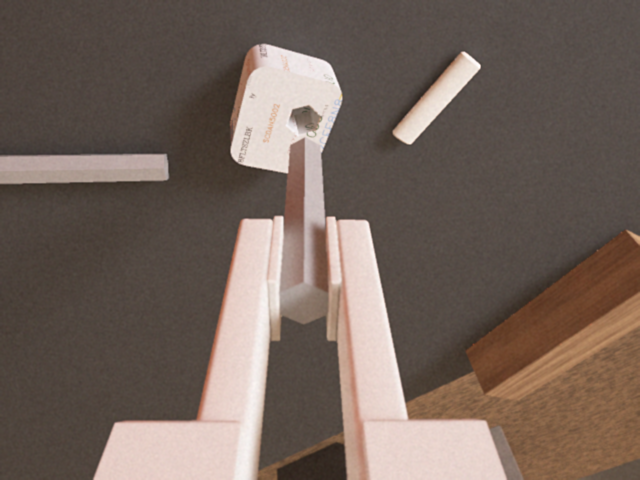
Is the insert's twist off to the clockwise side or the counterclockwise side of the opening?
counterclockwise
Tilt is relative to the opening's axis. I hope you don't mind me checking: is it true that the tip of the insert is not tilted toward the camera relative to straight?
Yes
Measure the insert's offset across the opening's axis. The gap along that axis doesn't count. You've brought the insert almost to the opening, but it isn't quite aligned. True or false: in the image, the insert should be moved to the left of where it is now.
False
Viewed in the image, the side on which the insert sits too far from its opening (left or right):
Left
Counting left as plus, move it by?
-2.5 mm
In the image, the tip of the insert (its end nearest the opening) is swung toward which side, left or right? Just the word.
right
